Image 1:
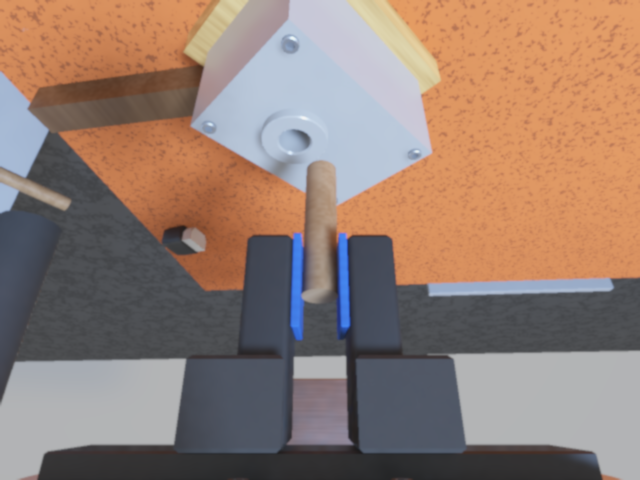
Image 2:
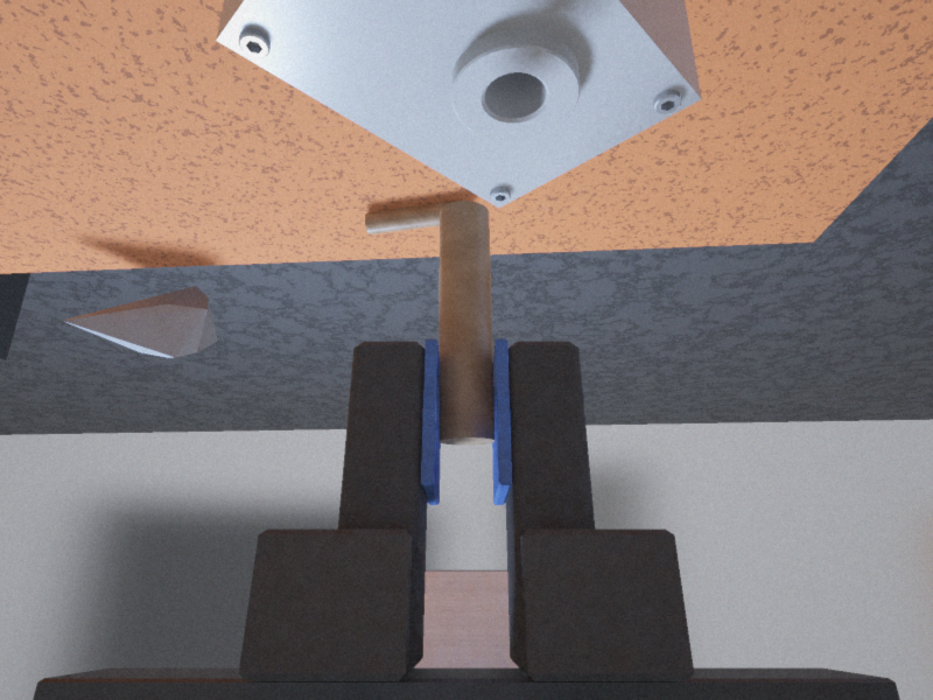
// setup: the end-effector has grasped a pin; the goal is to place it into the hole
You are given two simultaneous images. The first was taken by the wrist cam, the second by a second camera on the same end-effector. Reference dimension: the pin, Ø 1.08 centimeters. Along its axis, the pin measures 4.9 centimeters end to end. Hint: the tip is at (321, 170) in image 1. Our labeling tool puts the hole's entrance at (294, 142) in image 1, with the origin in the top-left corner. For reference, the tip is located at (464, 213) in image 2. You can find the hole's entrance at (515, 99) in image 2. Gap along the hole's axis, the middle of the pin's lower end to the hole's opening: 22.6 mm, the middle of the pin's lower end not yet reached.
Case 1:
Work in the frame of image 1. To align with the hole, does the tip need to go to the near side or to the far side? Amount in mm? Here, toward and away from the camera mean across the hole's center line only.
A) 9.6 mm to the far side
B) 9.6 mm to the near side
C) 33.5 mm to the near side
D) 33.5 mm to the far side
A
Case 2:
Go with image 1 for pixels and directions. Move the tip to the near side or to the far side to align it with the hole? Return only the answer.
Far side
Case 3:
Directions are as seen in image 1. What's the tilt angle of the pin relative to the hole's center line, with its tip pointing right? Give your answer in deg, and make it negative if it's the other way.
1
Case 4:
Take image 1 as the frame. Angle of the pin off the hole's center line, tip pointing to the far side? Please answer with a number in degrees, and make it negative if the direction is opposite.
3
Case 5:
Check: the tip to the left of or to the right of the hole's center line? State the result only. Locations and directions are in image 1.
Right
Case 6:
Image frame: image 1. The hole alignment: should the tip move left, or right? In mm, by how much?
Left, 10.5 mm
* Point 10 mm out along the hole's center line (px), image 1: (293, 161)
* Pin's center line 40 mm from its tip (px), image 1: (319, 268)
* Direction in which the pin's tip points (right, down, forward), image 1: [0.01, -0.85, 0.53]
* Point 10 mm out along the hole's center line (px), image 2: (516, 137)
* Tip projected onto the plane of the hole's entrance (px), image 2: (464, 128)
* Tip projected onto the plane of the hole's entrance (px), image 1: (321, 125)
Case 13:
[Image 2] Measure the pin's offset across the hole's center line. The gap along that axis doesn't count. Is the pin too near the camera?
No
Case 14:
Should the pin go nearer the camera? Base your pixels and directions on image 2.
Yes
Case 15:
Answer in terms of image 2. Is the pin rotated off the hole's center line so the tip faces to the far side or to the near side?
Near side
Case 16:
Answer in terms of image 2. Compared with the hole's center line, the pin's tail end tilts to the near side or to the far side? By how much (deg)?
Far side, 3 degrees
